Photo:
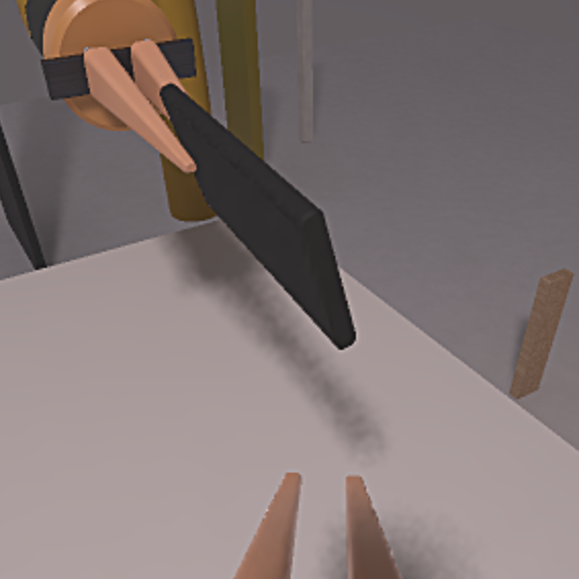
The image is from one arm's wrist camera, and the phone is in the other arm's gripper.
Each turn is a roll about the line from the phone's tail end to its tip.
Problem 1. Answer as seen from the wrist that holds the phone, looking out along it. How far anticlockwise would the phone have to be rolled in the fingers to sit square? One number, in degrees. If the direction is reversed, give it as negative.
17
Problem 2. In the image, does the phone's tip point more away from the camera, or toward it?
toward
